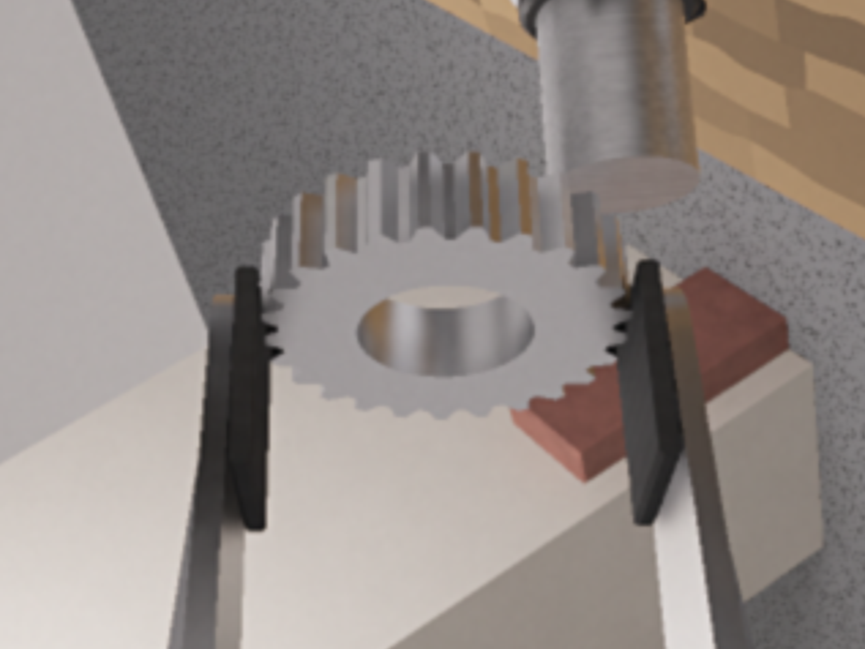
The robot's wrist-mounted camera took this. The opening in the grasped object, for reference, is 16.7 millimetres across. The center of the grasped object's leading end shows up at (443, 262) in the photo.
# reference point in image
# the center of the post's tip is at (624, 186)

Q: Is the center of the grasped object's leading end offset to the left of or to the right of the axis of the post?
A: left

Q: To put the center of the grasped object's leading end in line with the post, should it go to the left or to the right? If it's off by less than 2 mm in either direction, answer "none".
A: right

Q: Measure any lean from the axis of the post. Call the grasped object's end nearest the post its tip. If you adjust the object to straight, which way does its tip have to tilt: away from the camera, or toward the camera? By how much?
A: Toward the camera, 15 degrees

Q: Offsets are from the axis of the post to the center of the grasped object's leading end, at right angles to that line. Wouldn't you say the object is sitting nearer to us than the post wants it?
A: No

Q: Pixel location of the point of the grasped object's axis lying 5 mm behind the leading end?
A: (444, 306)

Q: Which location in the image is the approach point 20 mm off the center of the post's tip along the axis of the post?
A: (642, 395)

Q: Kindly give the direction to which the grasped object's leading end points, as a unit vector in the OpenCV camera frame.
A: [-0.01, -0.87, 0.50]

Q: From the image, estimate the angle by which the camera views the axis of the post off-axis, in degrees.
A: 69

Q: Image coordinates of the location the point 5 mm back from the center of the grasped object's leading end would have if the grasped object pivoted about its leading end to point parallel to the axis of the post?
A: (446, 312)

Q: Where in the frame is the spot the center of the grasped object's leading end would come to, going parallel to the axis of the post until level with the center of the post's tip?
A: (441, 217)
